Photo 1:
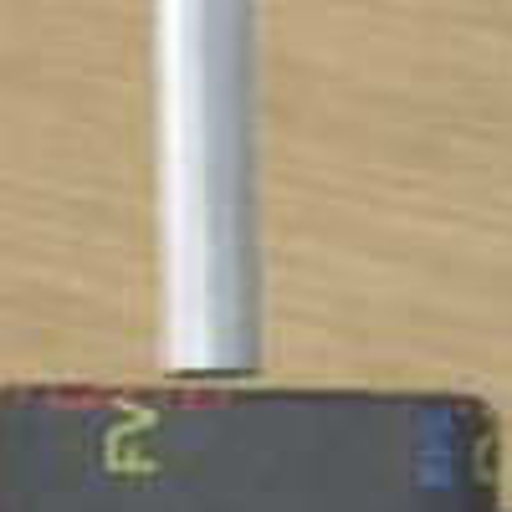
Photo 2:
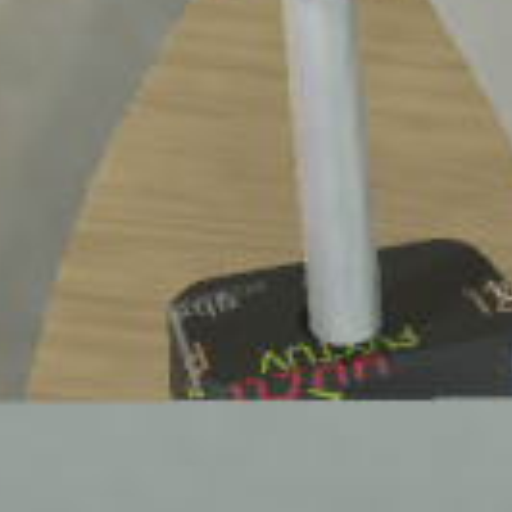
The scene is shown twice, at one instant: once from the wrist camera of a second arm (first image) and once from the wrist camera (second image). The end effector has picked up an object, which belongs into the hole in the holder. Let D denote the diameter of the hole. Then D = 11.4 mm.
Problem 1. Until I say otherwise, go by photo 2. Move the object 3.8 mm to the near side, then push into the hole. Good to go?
Not yet. That move goes the wrong way. Tilt the object's back end 4 deg right, pivoting on its tip. Move the object 3.8 mm to the far side. Then guide it straight in.
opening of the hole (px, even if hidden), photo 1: [226, 395]
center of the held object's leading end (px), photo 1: [211, 373]
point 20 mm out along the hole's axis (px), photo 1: [233, 179]
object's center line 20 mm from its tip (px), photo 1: [206, 154]
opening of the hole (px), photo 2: [343, 318]
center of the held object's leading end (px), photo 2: [346, 323]
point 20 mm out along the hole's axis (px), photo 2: [340, 170]
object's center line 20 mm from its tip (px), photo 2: [333, 171]
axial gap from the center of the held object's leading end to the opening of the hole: 1.7 mm
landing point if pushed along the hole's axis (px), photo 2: [346, 335]
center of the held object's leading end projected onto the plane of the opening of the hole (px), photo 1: [210, 392]
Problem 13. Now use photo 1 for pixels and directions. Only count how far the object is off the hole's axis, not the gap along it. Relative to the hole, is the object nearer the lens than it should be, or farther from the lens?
Nearer
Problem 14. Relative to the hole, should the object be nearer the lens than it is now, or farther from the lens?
Farther
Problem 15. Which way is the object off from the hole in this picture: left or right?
left
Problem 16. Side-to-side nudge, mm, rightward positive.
1.4 mm
